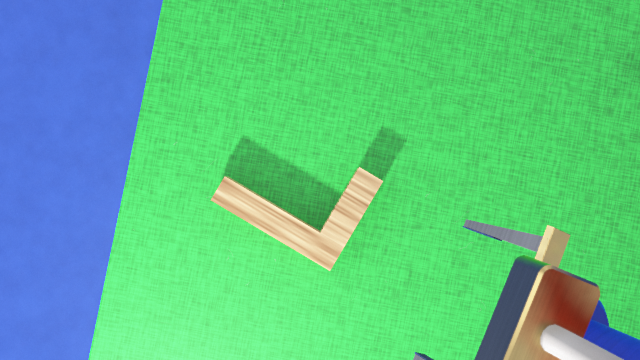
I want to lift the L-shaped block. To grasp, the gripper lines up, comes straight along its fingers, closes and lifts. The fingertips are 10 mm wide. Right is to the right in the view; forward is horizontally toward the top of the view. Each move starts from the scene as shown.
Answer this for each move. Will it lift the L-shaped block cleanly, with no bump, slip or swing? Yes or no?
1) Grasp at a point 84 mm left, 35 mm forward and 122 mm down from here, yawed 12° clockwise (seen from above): No
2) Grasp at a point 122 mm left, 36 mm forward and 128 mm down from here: Yes
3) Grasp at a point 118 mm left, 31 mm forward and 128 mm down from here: Yes
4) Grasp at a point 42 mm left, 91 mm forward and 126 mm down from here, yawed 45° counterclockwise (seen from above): No
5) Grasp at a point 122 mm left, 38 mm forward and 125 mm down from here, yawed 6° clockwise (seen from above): Yes
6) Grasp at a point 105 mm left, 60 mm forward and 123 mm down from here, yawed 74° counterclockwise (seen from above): No
